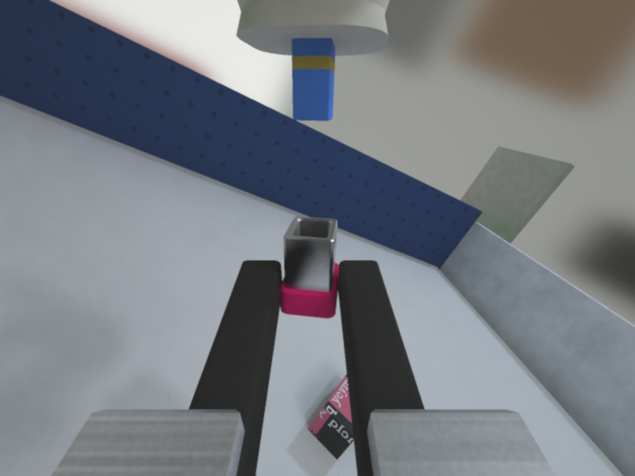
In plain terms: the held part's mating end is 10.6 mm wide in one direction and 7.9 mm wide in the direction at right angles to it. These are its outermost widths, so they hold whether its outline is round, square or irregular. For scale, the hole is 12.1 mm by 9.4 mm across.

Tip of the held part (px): [314, 119]
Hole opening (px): [312, 227]
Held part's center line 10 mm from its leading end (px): [314, 69]
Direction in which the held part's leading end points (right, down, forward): [-0.02, 0.91, 0.42]
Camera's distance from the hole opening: 7.8 cm
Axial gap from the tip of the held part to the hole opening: 27.7 mm
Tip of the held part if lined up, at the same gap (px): [313, 119]
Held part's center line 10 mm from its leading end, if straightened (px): [314, 69]
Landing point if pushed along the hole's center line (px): [312, 229]
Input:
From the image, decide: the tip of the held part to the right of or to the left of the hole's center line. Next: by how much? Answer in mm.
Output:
0.0 mm
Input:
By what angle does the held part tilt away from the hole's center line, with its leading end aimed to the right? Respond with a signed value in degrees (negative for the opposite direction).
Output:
0
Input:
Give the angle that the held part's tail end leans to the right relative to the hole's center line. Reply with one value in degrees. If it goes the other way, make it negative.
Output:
0
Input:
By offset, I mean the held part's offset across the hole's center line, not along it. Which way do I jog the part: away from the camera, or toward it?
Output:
away
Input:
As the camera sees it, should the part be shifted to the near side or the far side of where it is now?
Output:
the far side
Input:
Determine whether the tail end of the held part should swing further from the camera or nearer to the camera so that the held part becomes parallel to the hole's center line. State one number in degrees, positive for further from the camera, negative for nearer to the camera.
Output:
0
